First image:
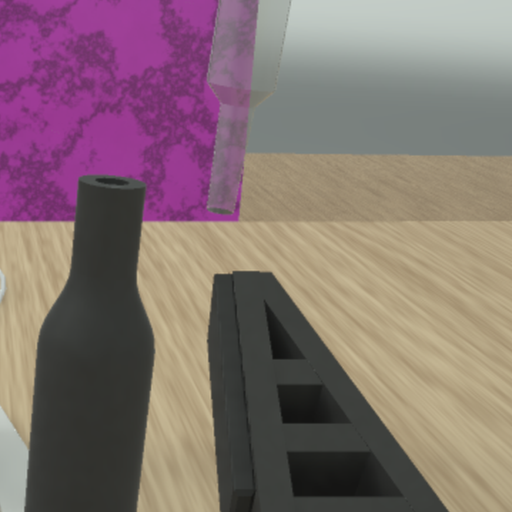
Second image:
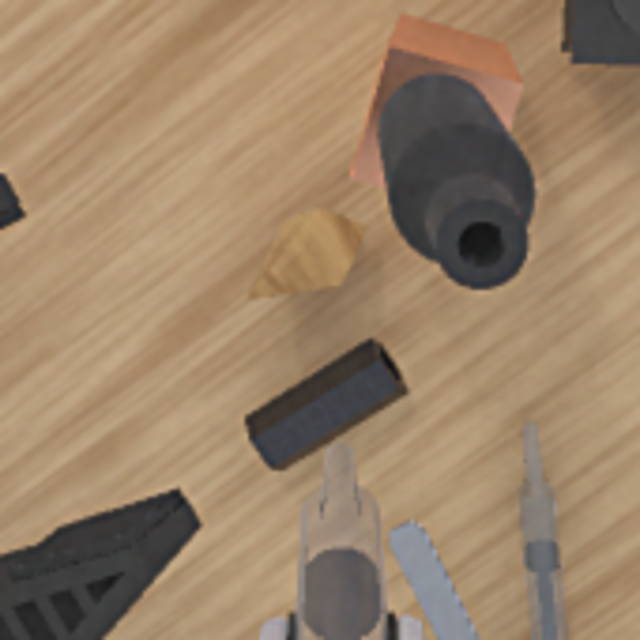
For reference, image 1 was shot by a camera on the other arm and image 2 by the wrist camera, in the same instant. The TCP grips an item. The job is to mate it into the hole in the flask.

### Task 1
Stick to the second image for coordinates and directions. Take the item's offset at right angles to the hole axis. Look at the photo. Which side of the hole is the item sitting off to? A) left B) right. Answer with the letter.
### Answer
A
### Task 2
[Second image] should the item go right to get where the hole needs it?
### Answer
yes
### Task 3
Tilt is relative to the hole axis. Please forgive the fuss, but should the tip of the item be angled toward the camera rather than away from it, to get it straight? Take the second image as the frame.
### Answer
No
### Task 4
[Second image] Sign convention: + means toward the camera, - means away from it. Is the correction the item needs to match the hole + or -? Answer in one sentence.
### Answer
The correction is +.
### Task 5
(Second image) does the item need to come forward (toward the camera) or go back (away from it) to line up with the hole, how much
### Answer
forward, 28.0 mm
